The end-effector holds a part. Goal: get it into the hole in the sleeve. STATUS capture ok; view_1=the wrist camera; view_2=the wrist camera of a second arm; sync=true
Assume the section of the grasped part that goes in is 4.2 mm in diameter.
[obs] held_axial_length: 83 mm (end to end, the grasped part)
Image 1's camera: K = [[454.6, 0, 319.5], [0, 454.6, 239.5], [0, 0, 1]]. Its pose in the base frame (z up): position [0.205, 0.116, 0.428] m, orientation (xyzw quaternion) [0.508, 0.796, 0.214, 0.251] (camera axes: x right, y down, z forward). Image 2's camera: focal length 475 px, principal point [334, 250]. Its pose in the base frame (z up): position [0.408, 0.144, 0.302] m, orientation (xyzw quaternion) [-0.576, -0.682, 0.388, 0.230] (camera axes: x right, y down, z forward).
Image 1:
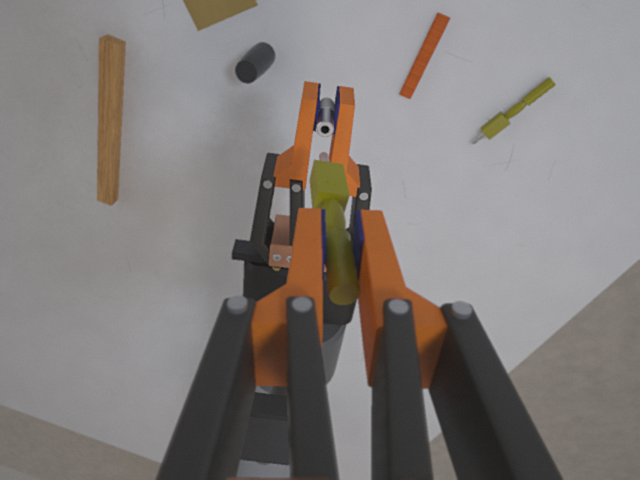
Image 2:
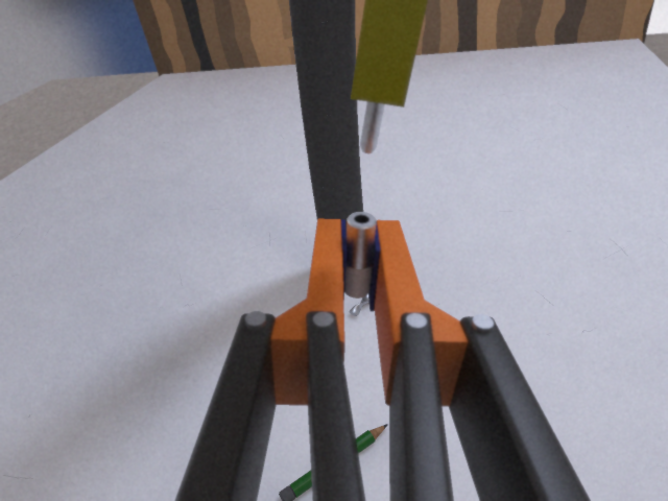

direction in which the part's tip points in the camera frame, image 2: [-0.13, 0.79, 0.61]
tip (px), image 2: [367, 151]
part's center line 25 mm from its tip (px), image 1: [328, 186]
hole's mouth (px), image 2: [361, 219]
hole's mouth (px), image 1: [325, 129]
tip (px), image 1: [323, 154]
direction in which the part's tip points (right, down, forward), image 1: [-0.07, -0.64, 0.76]
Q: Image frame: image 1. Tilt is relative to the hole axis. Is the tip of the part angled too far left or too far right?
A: Too far left
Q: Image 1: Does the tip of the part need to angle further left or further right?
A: Further right
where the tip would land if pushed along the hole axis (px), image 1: [324, 131]
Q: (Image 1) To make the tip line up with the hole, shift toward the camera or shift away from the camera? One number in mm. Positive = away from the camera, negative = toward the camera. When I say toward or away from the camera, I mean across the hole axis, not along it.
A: -1.0
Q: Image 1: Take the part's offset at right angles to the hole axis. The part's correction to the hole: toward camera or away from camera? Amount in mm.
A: Toward camera, 1.0 mm.
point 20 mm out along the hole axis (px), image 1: [323, 150]
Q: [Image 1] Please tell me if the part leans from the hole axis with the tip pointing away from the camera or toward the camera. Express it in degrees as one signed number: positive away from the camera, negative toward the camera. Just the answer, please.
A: 1
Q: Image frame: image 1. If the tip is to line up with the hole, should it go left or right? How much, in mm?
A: 0.1 mm right
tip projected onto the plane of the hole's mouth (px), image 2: [362, 221]
